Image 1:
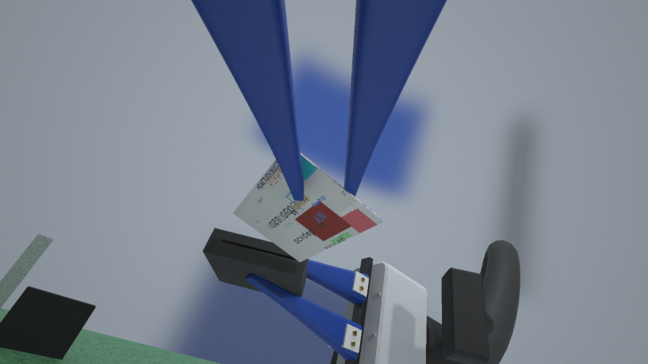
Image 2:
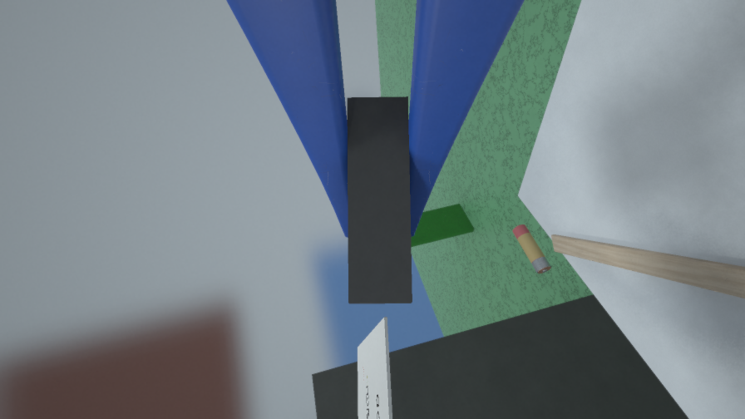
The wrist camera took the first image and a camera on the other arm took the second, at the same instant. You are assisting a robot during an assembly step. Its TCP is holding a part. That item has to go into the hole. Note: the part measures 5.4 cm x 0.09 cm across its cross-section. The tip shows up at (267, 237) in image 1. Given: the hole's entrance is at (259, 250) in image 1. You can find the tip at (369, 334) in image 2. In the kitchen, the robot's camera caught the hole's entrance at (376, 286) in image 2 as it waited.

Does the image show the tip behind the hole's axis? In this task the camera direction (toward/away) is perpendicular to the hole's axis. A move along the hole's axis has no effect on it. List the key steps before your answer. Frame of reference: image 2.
Image 2: tip at (369, 334), hole at (376, 286)
Image 1: tip at (267, 237), hole at (259, 250)
Let g be the gap along the axis, d the offset away from image 2's camera, and s the offset to the right in image 2
s ≈ -2.8 mm
In image 2 it looks 16.7 mm out along the axis: 0.99 g - 0.15 d = 16.7
In image 1 it looks 6.0 mm across the axis (right is positive): -0.85 d - 0.53 s = 6.0
Solving: g = 16.1 mm, d = -5.3 mm
Final answer: no

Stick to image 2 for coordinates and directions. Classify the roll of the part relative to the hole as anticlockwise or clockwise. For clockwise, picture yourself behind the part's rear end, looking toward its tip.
clockwise

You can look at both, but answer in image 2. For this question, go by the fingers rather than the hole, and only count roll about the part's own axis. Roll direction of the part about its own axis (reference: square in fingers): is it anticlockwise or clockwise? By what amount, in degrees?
29° clockwise

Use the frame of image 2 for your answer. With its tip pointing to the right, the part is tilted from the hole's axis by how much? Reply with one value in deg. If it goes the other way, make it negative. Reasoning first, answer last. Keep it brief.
Tip at (369, 334)
20 mm back along its center line: (371, 398)
If it were straight, that would be at (370, 392)
The difference has a component of 1.2 px to the right
At about 2.94 px/mm, that's 1.2 / 2.94 = 0.4 mm
Its rear end leans asin(0.4 / 20) = 1° that way, so its tip points to the left
Final answer: -1

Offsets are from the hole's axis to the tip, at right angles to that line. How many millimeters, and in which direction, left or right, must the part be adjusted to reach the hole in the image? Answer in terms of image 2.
2.8 mm, right

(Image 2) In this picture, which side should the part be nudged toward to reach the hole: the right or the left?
It should be nudged toward the right.

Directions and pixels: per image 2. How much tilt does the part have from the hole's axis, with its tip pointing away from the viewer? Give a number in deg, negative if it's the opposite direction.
26

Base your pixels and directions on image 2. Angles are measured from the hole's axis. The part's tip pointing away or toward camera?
away

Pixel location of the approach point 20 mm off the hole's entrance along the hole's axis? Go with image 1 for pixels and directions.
(257, 236)

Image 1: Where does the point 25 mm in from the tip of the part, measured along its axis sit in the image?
(282, 226)

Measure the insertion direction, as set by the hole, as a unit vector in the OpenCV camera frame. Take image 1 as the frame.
[-0.09, 0.61, 0.79]

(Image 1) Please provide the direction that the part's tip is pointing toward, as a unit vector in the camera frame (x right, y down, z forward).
[-0.50, 0.42, 0.75]

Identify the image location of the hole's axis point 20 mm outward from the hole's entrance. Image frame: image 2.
(377, 341)

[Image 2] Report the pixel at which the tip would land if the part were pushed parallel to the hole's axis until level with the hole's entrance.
(369, 288)

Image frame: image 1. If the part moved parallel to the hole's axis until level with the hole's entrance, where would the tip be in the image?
(268, 248)

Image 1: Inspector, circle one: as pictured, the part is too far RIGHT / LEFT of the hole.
Right

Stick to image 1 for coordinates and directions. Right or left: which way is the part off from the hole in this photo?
It's off to the right.
